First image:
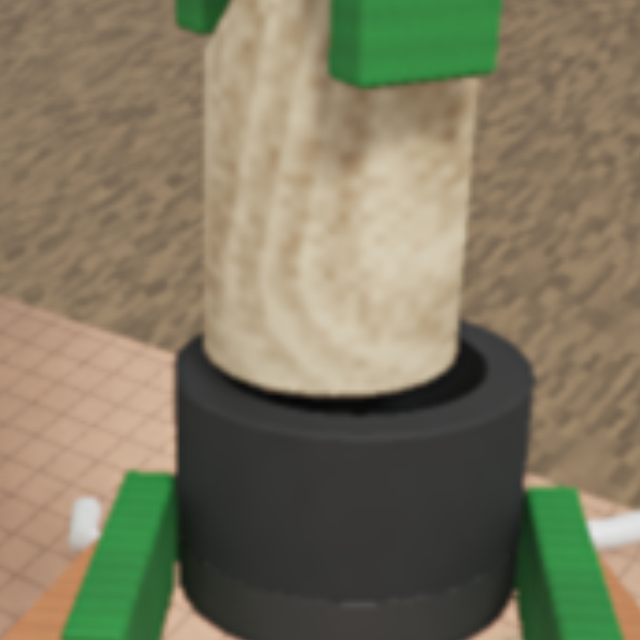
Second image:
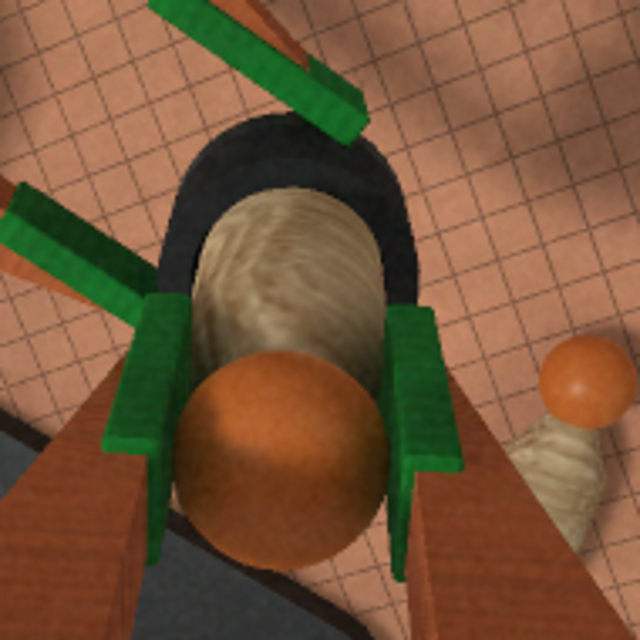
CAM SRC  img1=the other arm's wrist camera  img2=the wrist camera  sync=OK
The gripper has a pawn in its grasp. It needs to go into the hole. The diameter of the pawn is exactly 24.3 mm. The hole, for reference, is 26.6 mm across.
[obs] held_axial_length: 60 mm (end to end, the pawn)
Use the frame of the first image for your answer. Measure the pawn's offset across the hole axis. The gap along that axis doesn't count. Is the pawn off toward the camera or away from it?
toward
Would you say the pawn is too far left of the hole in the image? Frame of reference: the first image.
Yes
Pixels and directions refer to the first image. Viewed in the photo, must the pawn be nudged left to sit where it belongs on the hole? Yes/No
No
